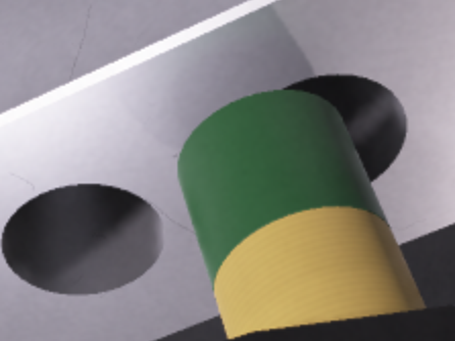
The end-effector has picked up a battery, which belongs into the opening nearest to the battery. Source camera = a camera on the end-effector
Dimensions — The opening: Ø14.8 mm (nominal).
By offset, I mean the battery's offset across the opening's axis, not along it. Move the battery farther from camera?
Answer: Yes

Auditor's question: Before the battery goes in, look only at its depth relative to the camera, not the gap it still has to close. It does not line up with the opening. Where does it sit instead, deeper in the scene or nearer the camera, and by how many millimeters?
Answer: Nearer the camera, 3.6 mm

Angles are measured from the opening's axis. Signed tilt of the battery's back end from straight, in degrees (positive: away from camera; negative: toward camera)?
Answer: +5°

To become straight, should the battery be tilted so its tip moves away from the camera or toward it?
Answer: It should be tilted so its tip moves away from the camera.

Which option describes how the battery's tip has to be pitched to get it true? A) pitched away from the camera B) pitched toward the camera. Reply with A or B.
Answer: A

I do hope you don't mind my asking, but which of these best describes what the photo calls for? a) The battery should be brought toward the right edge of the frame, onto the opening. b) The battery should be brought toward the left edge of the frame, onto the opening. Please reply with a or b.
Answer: a

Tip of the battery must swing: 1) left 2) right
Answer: 2

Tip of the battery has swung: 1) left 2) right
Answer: 1

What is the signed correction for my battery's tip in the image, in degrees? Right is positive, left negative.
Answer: 5°
